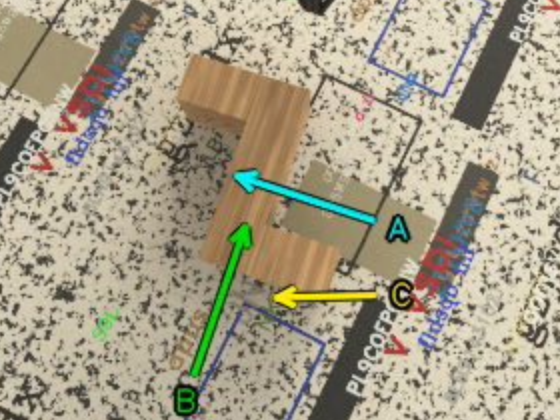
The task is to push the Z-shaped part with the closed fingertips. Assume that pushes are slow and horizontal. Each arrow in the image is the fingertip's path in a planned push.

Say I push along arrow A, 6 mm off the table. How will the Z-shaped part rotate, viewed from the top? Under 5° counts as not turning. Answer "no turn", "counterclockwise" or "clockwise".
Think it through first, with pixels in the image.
The push goes from [372, 220] to [237, 176].
In the image, it goes mostly left.
The center of mass is at [258, 179]. Projected to the push's height, it's at [260, 183].
The push's line passes through the center of mass.
Pushing left, through the center of mass, slides it with almost no turn.
Answer: no turn
